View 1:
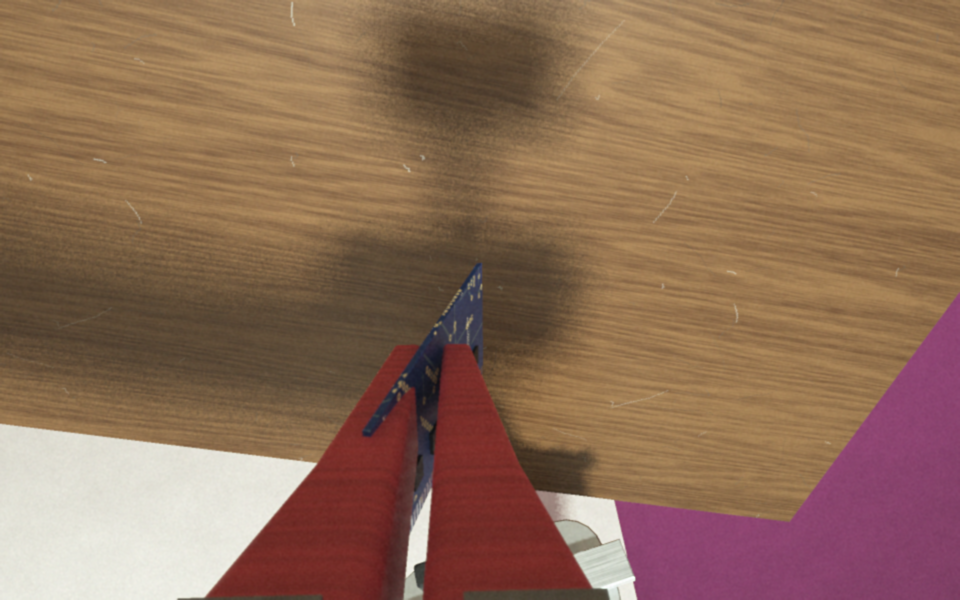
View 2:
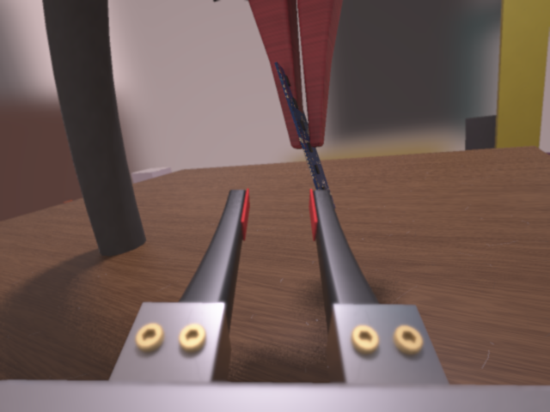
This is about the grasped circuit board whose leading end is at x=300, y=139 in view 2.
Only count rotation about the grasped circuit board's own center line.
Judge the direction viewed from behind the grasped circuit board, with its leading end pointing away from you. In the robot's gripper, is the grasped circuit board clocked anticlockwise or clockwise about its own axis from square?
clockwise
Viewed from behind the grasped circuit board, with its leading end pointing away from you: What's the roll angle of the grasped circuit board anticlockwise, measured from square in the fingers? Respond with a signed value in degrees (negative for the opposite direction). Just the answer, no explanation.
-14
